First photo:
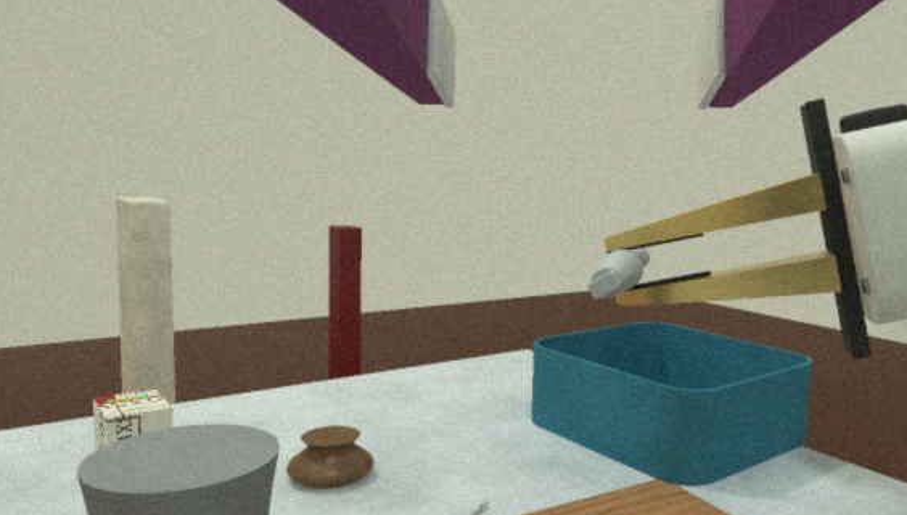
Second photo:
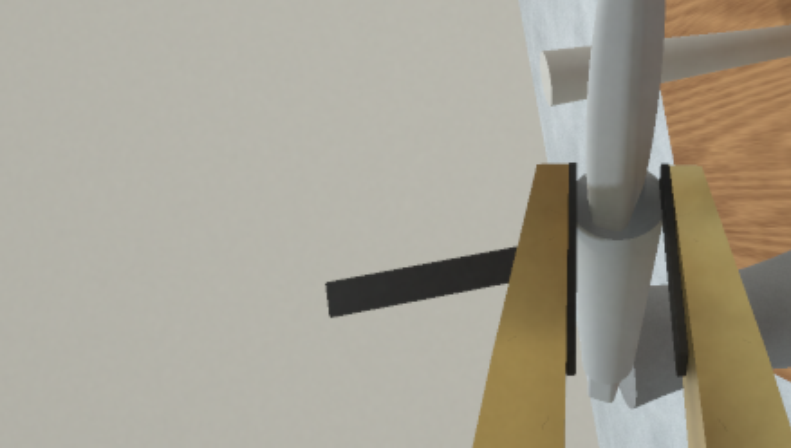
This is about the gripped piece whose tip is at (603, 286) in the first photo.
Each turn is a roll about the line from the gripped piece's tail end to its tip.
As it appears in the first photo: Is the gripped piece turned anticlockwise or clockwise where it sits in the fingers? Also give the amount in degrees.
18° anticlockwise
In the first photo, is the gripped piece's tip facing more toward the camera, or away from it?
Toward
